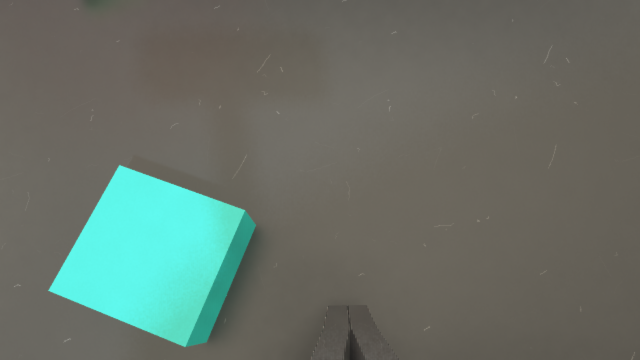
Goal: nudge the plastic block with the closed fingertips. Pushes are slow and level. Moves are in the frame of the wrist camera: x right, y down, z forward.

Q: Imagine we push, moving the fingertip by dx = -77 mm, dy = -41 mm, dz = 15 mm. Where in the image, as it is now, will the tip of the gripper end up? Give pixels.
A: [178, 224]

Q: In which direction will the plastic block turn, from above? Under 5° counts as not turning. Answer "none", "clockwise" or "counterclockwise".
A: counterclockwise

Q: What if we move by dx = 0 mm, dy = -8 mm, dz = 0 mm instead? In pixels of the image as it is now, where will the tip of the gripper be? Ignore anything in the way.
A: [347, 304]

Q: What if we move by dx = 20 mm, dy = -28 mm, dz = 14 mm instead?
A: [388, 252]
